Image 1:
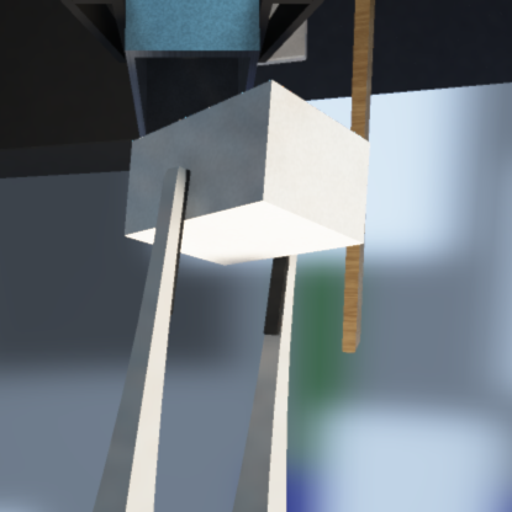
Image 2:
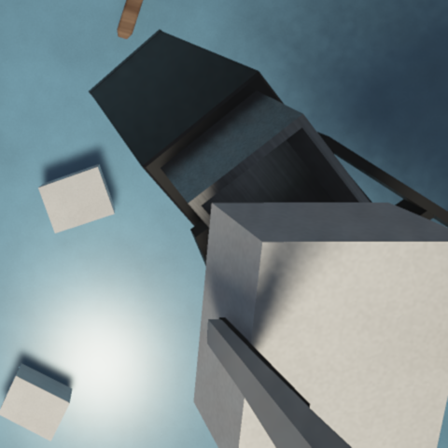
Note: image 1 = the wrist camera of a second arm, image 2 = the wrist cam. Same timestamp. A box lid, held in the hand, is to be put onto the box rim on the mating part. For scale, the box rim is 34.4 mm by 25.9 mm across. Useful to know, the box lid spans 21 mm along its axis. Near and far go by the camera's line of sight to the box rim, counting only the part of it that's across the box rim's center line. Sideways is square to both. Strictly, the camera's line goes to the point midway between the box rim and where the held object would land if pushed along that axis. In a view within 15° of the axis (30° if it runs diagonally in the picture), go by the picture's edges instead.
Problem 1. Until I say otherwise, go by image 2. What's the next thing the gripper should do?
Tilt the box lid's back end 5° left and 4° away from the camera, pivoting on its leading end. Roll it 43° counterclockwise, as seen from its back end. Shift the box lid 11.8 mm right and 4.4 mm toward the camera. Then guide it straight on.
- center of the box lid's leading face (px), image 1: (247, 140)
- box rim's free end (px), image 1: (192, 101)
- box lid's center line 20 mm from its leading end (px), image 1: (240, 234)
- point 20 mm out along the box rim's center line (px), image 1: (192, 187)
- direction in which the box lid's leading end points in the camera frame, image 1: [0.08, -1.00, 0.05]
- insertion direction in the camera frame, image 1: [0.00, -0.99, 0.12]
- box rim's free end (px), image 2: (294, 221)
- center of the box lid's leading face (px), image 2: (285, 305)
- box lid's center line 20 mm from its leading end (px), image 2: (346, 362)
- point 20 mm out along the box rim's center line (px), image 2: (349, 270)
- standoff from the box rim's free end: 12.0 mm
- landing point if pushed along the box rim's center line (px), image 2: (259, 274)
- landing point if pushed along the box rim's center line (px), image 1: (246, 87)
